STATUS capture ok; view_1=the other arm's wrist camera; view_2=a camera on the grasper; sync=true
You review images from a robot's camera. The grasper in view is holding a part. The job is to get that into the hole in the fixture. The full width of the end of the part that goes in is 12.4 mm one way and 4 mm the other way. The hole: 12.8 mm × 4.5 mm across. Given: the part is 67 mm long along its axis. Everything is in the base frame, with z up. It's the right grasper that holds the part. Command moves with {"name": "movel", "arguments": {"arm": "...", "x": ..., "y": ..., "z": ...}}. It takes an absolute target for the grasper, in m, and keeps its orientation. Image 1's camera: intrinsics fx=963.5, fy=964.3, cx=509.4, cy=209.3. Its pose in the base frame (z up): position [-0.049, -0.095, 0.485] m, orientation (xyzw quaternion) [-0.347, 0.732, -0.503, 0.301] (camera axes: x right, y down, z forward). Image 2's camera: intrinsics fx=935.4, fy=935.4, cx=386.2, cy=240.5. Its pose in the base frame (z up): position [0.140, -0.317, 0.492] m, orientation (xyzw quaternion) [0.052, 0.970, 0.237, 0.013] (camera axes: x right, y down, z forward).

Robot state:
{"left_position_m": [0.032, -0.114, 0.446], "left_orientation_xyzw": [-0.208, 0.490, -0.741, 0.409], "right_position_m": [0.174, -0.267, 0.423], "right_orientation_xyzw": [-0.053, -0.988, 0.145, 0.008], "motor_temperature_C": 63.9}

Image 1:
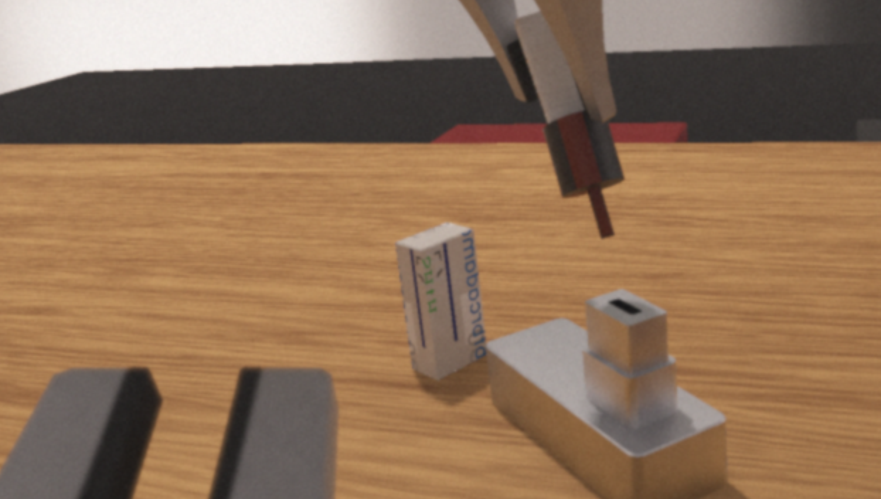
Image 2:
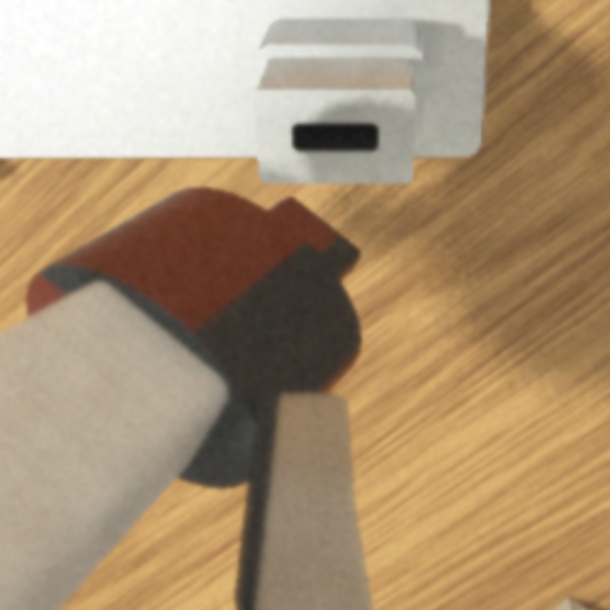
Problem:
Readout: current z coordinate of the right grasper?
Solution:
0.423 m
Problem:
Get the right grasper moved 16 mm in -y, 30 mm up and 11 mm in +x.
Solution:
{"name": "movel", "arguments": {"arm": "right", "x": 0.185, "y": -0.283, "z": 0.453}}
